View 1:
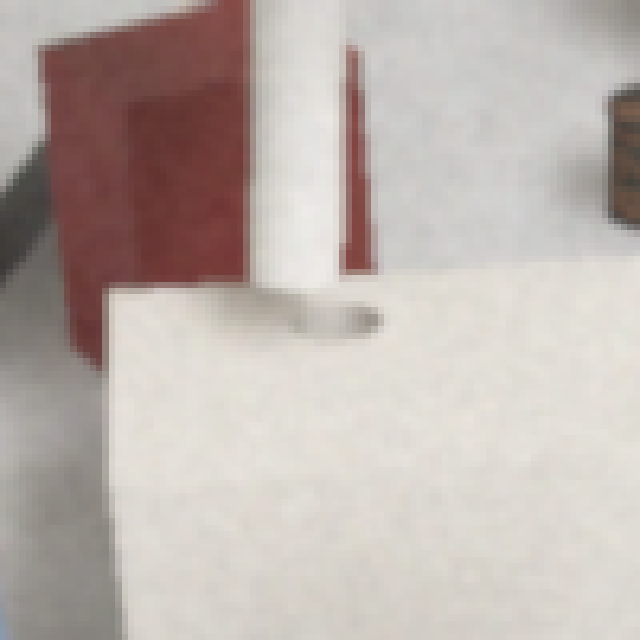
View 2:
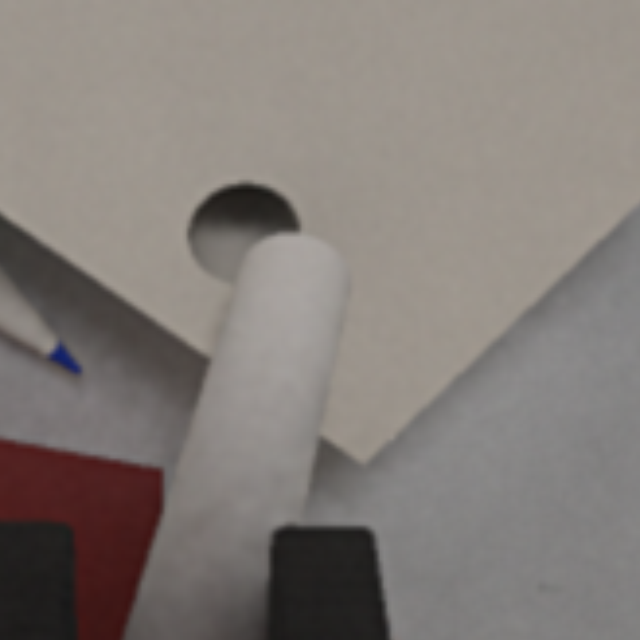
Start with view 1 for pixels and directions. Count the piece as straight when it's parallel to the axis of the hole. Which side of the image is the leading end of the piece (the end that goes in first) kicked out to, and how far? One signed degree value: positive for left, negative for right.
6°
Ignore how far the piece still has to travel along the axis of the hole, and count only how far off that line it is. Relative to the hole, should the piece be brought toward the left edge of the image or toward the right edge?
It should be brought toward the right edge.
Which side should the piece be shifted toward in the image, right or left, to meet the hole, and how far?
Right, 4.7 mm
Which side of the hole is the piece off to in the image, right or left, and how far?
Left, 4.7 mm
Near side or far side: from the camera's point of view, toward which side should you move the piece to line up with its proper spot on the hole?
Far side
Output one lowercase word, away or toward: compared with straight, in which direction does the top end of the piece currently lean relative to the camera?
away
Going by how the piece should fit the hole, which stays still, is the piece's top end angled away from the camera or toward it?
The top end is angled 11 degrees away from the camera.
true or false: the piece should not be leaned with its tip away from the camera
false
